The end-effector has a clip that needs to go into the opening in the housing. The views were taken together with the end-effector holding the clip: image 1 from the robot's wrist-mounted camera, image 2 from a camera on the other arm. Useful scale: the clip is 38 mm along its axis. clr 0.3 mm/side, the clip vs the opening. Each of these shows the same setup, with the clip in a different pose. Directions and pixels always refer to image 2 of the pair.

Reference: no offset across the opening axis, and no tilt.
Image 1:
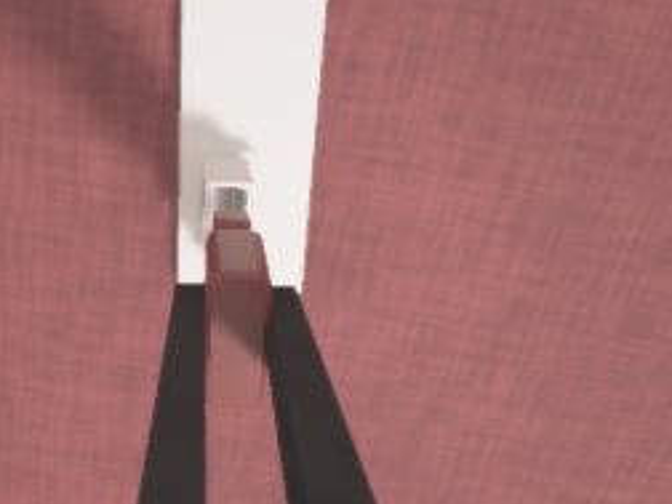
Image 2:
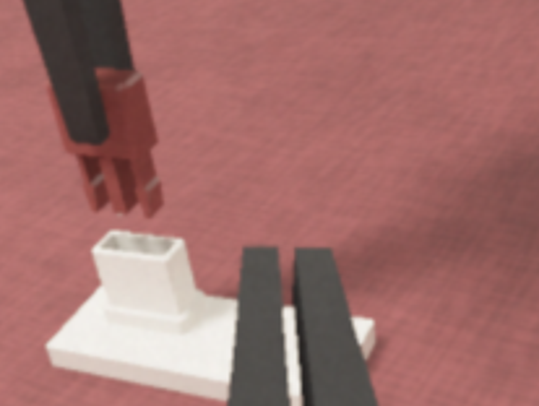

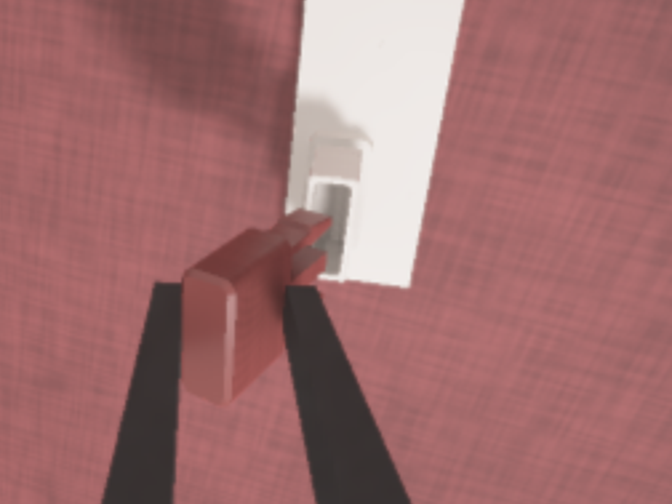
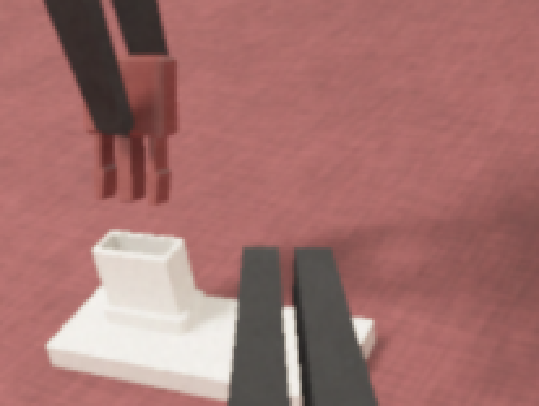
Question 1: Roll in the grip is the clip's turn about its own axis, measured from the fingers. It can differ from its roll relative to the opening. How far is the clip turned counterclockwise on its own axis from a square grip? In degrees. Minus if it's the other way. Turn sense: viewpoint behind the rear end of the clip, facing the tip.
1

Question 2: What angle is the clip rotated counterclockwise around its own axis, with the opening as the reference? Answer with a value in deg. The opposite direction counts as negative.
1

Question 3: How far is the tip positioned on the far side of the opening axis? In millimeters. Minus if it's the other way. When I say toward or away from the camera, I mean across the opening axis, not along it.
1.5
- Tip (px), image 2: (132, 200)
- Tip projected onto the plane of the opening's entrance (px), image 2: (142, 240)

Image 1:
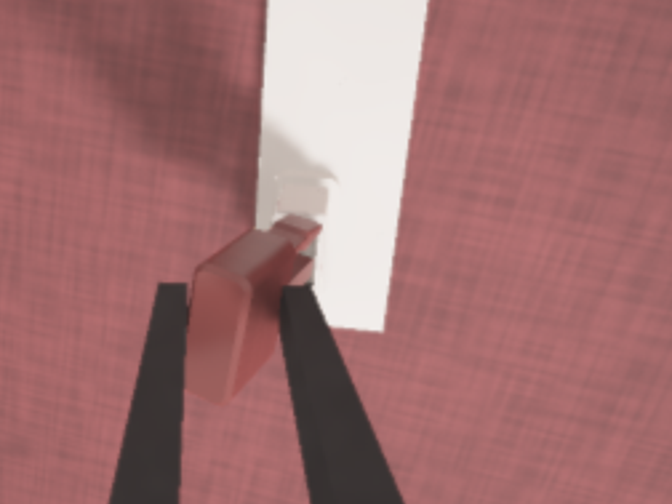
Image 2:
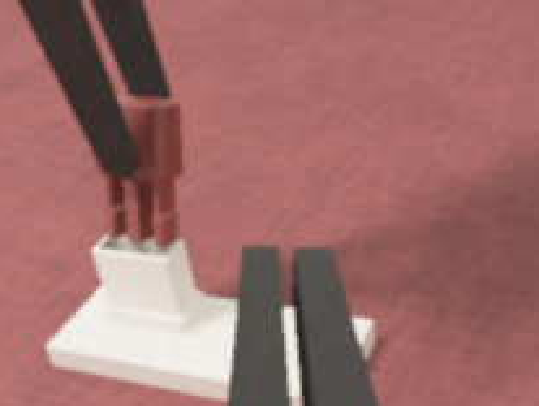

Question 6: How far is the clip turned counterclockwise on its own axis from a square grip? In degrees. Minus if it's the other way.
-7

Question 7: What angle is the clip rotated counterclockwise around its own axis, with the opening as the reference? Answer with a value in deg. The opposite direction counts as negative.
-8

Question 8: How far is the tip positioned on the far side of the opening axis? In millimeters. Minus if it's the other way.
-1.6
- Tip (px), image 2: (143, 239)
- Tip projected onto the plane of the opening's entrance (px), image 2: (144, 246)

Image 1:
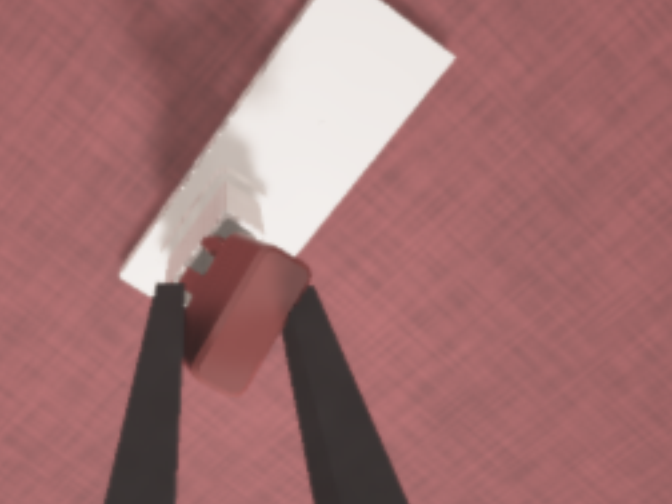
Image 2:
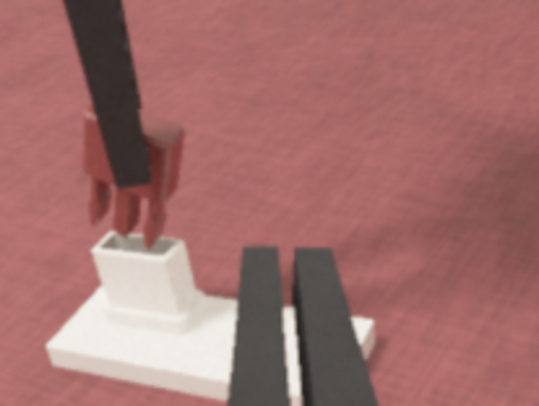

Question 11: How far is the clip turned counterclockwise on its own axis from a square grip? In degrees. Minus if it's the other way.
-30

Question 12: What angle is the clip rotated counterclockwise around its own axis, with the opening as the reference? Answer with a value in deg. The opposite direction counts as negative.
1

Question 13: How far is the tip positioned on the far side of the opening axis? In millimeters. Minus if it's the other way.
3.5
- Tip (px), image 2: (126, 228)
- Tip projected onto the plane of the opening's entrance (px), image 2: (129, 240)

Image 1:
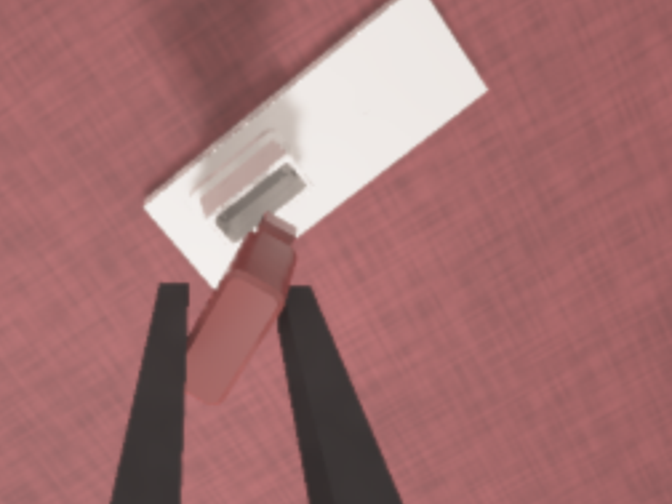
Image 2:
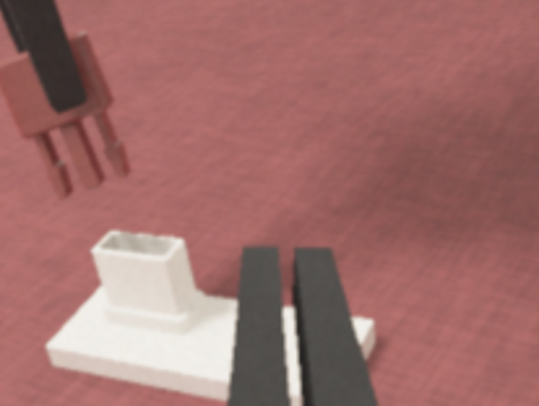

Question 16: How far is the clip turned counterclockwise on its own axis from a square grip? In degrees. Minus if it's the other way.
-25

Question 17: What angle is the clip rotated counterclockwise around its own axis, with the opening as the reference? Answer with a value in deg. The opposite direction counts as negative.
25

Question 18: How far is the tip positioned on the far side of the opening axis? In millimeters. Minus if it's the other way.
1.7
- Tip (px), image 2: (96, 185)
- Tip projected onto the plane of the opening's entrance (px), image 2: (113, 248)
